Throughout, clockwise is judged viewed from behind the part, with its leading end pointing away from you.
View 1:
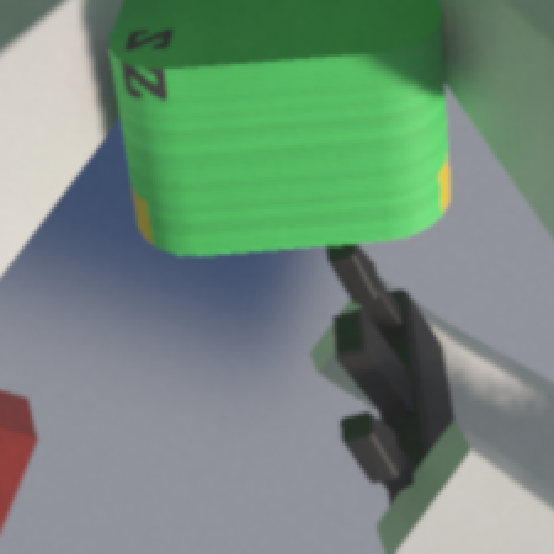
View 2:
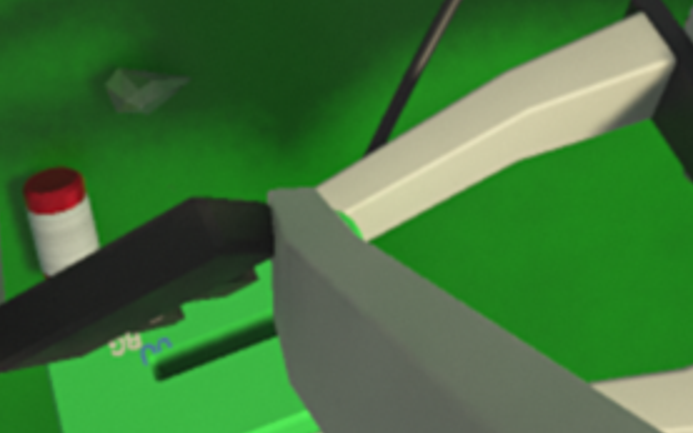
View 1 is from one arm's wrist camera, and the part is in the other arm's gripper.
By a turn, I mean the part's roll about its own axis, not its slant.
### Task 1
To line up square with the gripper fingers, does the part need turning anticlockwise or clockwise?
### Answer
clockwise
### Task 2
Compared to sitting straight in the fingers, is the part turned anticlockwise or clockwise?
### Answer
anticlockwise
